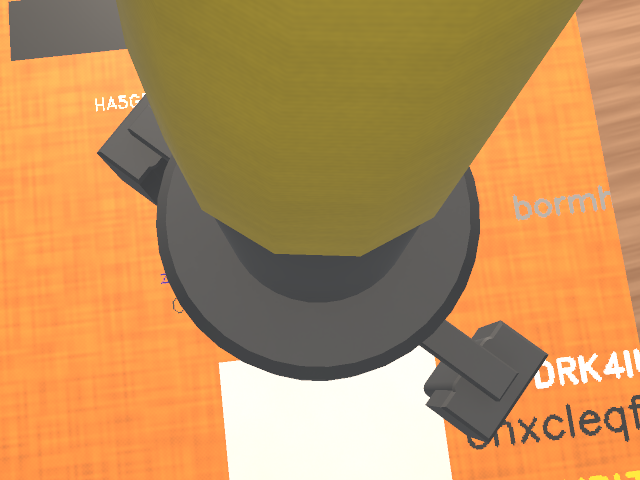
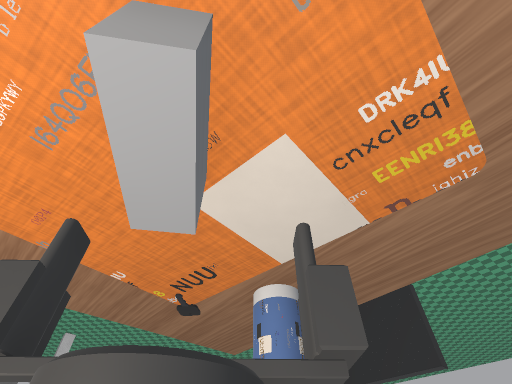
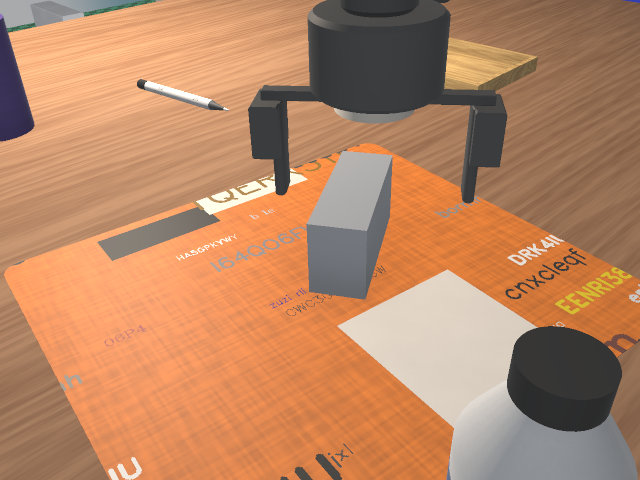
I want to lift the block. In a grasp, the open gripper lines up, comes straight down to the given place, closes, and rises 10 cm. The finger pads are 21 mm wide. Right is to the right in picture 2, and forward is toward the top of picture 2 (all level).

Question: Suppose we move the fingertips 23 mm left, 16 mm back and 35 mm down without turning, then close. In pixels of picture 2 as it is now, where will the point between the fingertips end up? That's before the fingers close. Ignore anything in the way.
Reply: (168, 205)

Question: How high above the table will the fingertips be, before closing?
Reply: 35 mm

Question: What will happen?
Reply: It's held firmly, and lifts cleanly.

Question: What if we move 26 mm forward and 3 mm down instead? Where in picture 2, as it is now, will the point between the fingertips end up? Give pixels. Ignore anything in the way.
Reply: (183, 192)

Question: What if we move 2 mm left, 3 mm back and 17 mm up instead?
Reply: (181, 263)

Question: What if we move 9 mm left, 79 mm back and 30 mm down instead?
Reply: (200, 265)

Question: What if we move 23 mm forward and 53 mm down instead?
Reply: (199, 139)
